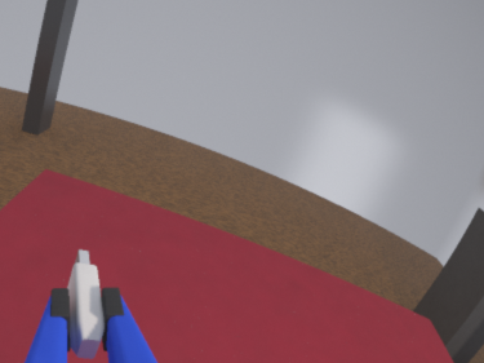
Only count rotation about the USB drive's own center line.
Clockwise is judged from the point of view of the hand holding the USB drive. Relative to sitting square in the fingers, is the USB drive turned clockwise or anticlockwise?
Clockwise
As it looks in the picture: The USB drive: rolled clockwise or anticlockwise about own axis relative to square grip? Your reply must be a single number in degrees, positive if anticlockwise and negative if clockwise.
-12
